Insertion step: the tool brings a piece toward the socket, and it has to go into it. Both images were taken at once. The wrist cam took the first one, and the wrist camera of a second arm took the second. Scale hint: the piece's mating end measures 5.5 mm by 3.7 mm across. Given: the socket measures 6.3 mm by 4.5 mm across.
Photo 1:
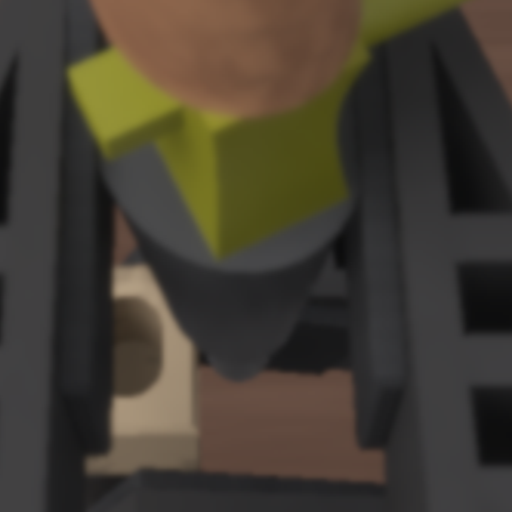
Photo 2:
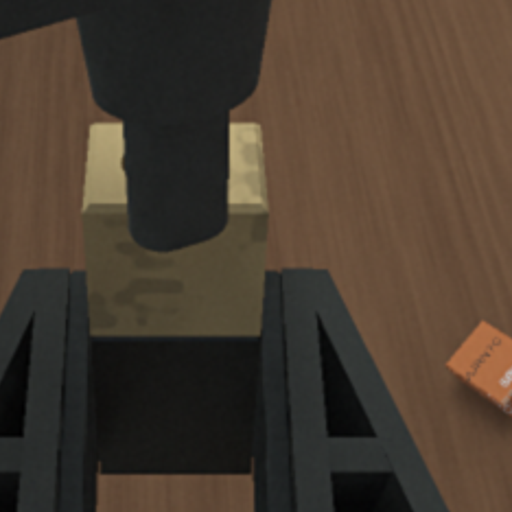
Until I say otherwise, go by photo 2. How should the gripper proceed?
Turn the piece 26° clockwise, as seen from its tail end. Move the piece 6.3 mm to the far side. Then push it straight in.

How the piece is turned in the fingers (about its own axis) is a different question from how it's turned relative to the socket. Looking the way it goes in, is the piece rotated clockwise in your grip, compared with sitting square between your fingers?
No

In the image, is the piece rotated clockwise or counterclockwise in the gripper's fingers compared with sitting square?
counterclockwise

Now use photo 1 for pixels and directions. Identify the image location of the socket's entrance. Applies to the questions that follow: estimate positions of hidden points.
[126, 346]

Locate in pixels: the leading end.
[231, 338]

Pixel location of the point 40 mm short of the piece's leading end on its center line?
[224, 33]

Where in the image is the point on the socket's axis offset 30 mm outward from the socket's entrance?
[95, 136]

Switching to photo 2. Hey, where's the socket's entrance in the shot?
[175, 161]

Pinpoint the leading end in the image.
[178, 226]

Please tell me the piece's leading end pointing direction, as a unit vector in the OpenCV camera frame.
[0.02, 0.76, 0.65]

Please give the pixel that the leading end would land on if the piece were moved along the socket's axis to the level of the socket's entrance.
[178, 232]

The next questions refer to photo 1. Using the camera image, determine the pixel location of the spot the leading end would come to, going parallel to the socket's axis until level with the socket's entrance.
[231, 341]
